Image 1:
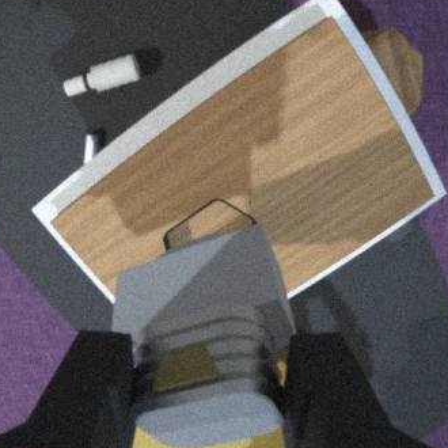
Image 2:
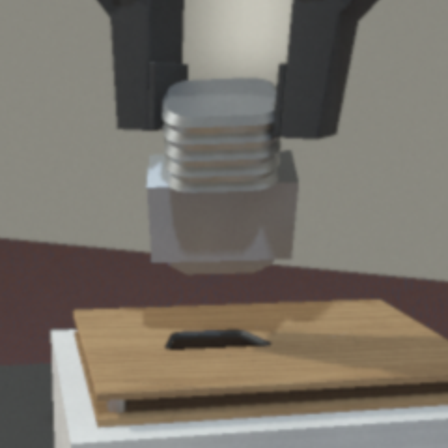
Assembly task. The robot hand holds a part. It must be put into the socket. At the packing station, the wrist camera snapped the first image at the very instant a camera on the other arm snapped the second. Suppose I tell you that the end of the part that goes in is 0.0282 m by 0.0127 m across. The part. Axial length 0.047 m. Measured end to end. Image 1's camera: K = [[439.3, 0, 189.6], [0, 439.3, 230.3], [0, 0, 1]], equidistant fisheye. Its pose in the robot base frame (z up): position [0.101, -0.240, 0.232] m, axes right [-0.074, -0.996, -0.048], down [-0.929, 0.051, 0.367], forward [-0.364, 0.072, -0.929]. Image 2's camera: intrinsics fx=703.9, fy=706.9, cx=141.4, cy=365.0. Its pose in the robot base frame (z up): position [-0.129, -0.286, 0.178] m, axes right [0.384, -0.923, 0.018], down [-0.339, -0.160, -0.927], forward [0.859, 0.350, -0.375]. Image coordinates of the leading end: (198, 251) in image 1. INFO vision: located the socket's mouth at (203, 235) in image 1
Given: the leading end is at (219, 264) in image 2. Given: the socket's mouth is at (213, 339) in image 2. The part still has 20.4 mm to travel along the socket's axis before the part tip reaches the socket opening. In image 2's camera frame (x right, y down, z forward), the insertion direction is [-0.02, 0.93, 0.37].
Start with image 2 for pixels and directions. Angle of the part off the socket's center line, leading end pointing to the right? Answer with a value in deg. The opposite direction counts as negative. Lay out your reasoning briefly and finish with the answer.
Leading end at (219, 264)
30 mm back along its center line: (221, 163)
If it were straight, that would be at (226, 151)
The difference has a component of 4.6 px to the left
At about 3.95 px/mm, that's 4.6 / 3.95 = 1.2 mm
Its rear end leans asin(1.2 / 30) = 2° that way, so its leading end points to the right
So: 2
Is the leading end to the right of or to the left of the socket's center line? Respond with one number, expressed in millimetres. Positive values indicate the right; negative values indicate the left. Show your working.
Leading end at (219, 264), socket at (213, 339)
Gap along the axis ≈ 20.4 mm
Pushed straight in, it lands at (215, 334)
Its miss has a component of 1.4 px to the right
Scale that way ≈ 3.53 px/mm
Offset = 1.4 / 3.53 = 0.4 mm
So: 0.4
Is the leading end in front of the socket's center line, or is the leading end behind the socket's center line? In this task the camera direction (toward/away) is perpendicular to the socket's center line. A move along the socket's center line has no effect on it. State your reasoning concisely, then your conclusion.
Image 2: leading end at (219, 264), socket at (213, 339)
Image 1: leading end at (198, 251), socket at (203, 235)
Let g be the gap along the axis, d the offset away from image 2's camera, and s the offset to the right in image 2
s ≈ 0.4 mm
In image 2 it looks 20.6 mm out along the axis: 0.94 g + 0.34 d = 20.6
In image 1 it looks 4.1 mm out along the axis: 0.38 g - 0.86 d - 0.35 s = 4.1
Solving: g = 20.4 mm, d = 4.1 mm
So: Behind
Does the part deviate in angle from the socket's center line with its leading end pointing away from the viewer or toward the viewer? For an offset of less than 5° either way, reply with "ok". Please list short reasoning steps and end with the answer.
If it were straight, the part would be seen about 76° from end-on
It's seen about 56° from end-on
Its rear end leans 76 - 56 = 20° toward the viewer, so its leading end points away from the viewer
So: Away
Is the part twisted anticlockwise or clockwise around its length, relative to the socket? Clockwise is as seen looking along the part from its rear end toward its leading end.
Clockwise
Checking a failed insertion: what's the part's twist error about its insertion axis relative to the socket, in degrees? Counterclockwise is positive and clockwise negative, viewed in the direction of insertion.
-13°
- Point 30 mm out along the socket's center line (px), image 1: (201, 283)
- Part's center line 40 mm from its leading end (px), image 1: (209, 394)
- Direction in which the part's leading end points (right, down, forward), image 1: [-0.04, -0.67, 0.75]
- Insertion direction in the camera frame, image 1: [0.05, -0.37, 0.93]
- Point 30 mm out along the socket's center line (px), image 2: (220, 232)
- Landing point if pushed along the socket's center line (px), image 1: (200, 222)
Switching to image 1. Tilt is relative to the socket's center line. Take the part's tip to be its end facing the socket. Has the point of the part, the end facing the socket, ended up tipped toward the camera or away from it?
Toward the camera
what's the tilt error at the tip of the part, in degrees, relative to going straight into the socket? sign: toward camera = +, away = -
+20°
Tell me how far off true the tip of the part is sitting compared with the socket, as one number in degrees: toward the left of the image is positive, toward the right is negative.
6°
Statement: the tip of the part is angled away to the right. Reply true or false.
false
